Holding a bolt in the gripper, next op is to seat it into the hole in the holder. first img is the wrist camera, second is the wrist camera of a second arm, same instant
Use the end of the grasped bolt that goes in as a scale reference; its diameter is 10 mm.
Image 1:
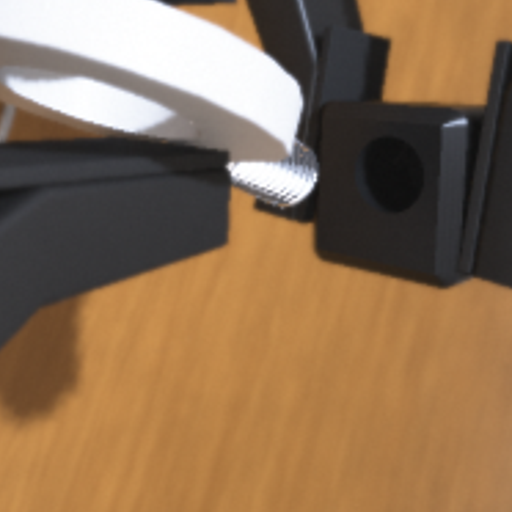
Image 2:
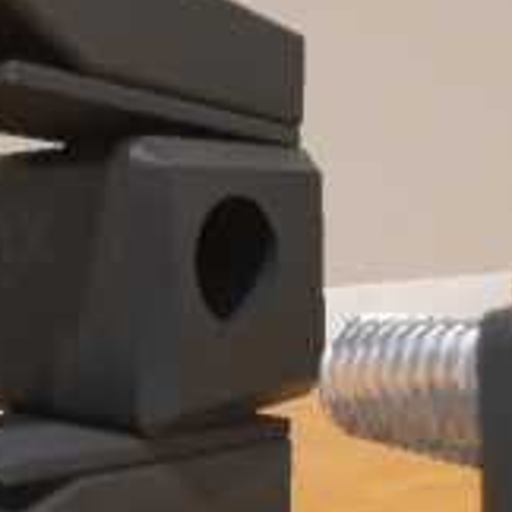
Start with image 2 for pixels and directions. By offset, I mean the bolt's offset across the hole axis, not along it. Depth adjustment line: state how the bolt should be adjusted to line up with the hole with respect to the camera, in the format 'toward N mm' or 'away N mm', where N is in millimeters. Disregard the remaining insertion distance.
toward 1.3 mm

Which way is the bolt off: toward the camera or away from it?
Away from the camera, 1.3 mm.

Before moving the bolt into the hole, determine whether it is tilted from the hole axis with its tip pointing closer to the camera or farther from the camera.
farther

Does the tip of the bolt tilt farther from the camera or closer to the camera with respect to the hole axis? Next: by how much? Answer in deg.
farther, 20 degrees

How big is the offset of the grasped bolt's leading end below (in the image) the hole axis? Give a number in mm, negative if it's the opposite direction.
+8.7

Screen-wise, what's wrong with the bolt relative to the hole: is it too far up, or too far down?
It's too far down on the screen.
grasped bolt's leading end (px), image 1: (288, 174)
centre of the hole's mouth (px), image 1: (388, 174)
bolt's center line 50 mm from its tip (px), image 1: (15, 32)
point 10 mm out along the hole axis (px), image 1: (351, 179)
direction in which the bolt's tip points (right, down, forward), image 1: [0.61, 0.33, 0.72]
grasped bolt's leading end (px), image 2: (366, 376)
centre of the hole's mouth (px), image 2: (238, 261)
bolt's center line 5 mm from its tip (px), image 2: (410, 382)
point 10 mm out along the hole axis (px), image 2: (339, 261)
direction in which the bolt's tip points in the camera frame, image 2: [-0.52, -0.05, 0.85]
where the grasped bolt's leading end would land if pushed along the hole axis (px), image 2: (243, 363)
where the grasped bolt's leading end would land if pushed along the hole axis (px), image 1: (336, 168)

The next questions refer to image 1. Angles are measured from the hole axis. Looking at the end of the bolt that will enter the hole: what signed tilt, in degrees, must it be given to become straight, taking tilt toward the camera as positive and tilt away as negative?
6°

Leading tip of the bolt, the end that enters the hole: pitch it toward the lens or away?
Toward the lens
